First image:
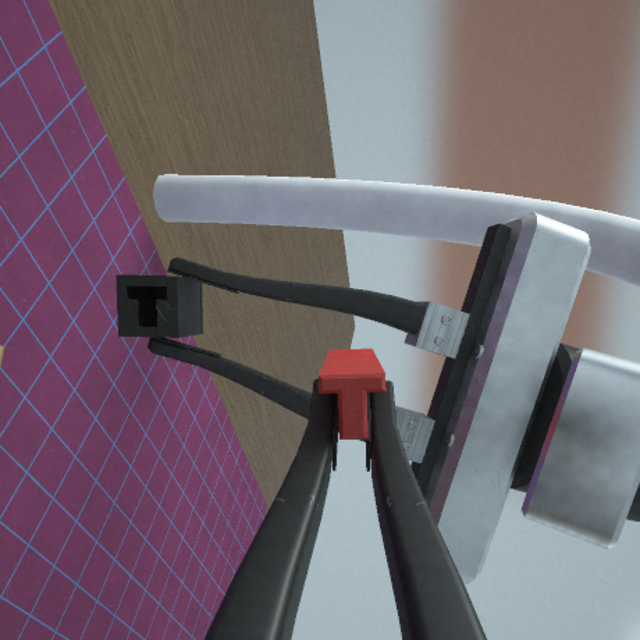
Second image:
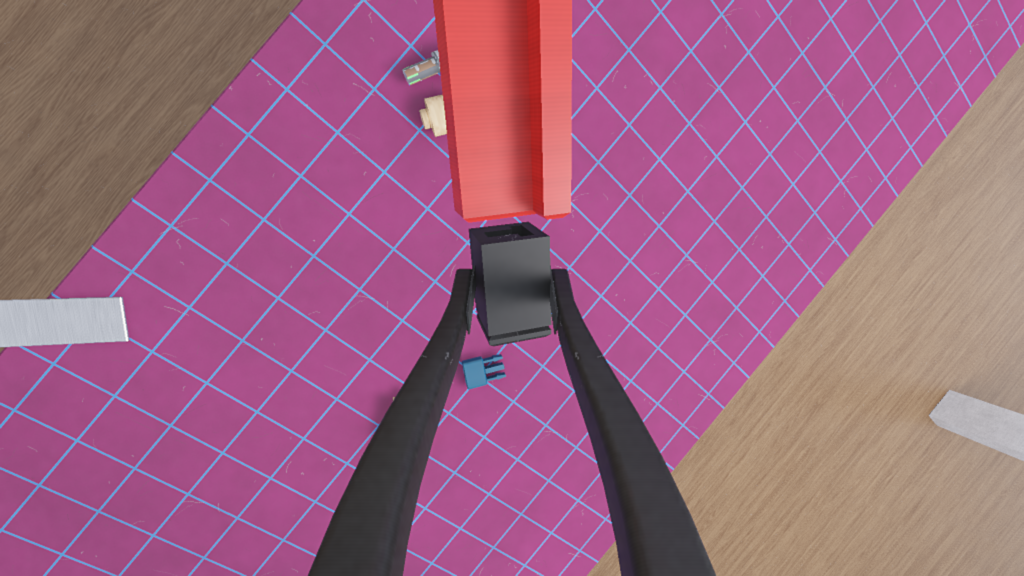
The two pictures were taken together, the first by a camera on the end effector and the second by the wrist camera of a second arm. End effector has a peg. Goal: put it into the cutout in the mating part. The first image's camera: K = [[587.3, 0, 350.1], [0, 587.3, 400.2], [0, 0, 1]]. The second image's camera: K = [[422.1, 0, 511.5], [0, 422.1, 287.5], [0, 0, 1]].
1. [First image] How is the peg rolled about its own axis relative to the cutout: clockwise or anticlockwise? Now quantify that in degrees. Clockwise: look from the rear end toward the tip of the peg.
anticlockwise, 3°
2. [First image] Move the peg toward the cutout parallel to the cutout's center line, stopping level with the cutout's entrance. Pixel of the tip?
(352,363)
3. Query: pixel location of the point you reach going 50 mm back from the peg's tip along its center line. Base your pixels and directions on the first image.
(352,395)
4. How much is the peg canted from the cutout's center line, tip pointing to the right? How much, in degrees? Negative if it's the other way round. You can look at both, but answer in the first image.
-1
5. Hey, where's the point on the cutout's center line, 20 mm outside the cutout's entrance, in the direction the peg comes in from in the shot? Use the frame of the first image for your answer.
(123,306)
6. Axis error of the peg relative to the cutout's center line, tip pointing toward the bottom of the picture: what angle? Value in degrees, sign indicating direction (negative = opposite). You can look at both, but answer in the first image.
0
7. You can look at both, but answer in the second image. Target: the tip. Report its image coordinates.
(506,214)
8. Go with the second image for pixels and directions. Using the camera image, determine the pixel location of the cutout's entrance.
(506,232)
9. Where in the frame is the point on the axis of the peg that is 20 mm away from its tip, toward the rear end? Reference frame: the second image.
(496,33)
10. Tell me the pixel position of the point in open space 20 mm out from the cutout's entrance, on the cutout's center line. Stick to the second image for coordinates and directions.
(502,161)
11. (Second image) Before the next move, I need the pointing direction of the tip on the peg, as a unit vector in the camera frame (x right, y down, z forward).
[0.05, 0.92, 0.39]
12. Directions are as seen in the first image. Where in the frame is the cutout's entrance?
(147,306)
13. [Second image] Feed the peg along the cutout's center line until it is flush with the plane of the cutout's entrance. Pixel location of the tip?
(514,351)
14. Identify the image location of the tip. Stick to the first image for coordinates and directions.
(351,370)
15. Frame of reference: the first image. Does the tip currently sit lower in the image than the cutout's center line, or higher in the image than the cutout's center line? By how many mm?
lower, 18.2 mm
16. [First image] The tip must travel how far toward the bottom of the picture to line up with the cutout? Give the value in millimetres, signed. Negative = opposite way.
-18.2
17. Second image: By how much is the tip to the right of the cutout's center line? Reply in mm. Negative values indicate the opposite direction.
+0.1
